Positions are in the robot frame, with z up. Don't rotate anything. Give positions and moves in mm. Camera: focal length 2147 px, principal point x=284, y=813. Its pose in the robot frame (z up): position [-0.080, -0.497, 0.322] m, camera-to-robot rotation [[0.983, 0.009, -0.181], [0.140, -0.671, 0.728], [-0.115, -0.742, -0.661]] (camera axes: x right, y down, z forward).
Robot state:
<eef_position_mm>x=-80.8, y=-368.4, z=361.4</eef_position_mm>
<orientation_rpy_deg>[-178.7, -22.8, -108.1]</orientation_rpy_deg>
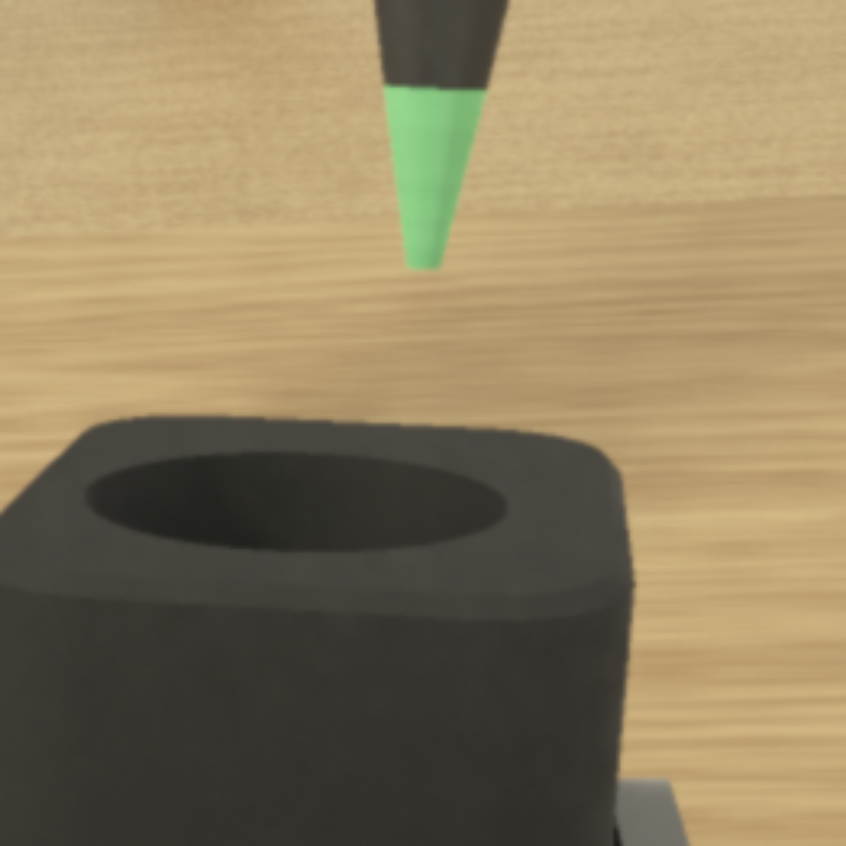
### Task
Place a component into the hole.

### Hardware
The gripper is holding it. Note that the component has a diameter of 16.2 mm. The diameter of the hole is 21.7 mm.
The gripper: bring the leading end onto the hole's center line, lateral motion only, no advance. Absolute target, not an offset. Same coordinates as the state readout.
x=-87.0, y=-366.4, z=361.2

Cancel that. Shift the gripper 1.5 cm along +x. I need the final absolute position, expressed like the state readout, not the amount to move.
x=-65.8, y=-368.4, z=361.4
